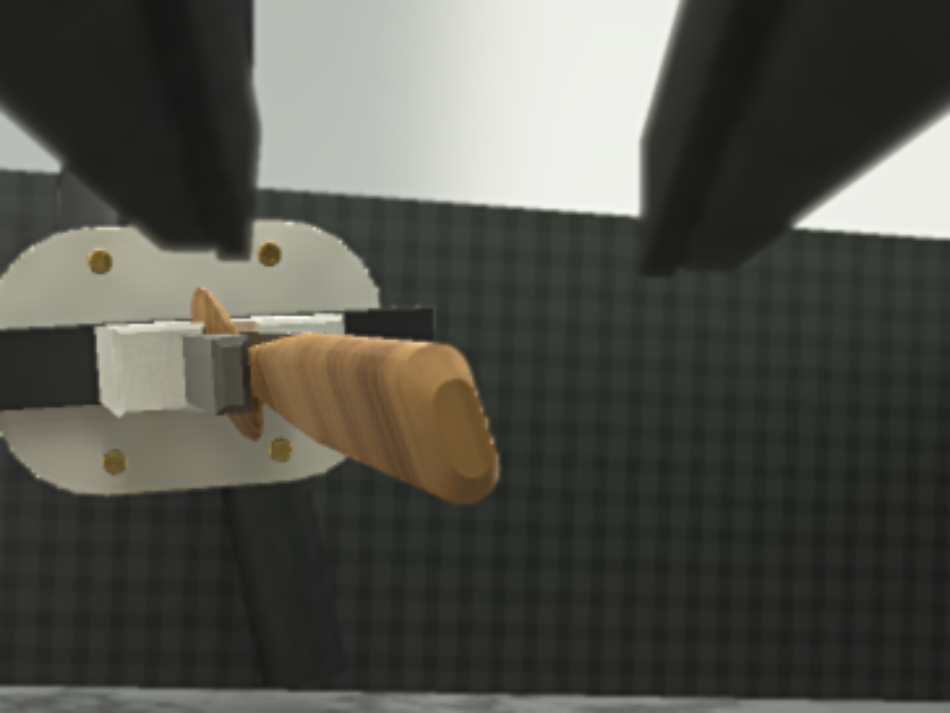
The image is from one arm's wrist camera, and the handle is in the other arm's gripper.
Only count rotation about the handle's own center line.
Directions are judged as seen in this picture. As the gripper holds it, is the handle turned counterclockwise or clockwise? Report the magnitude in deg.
Counterclockwise, 16.5 degrees
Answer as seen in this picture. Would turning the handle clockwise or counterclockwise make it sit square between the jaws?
Clockwise
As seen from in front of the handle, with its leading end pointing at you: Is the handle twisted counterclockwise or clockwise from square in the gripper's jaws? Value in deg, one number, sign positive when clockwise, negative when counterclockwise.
-16.5
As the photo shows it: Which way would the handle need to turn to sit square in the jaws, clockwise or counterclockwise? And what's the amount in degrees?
Clockwise, 16.5 degrees
